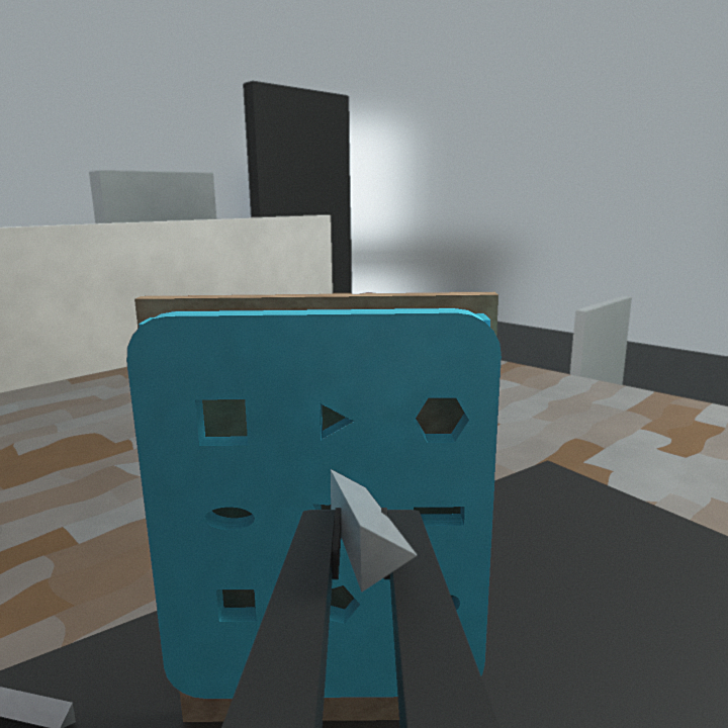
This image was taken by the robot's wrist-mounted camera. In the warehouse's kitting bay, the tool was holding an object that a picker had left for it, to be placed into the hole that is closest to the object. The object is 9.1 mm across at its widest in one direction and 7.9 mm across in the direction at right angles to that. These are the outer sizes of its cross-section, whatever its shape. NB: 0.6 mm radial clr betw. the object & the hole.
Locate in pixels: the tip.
(342, 488)
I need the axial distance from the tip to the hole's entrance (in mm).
42 mm
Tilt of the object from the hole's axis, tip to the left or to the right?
Left
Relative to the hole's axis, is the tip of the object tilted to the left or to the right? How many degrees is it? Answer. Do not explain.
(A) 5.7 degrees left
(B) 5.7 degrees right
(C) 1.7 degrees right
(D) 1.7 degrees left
A
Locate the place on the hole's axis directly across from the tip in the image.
(322, 489)
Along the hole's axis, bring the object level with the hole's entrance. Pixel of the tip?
(346, 421)
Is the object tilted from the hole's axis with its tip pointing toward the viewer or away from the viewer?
Away
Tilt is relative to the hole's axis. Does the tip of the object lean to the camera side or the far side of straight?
It leans to the far side, by 17.9°.
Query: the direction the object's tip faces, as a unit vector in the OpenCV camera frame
[-0.13, 0.03, 0.99]
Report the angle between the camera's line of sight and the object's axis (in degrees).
11.7 degrees
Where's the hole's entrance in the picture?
(331, 421)
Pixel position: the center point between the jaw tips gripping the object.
(361, 520)
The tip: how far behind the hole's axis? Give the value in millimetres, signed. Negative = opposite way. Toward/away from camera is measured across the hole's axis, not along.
-1
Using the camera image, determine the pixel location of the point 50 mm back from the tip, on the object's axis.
(377, 553)
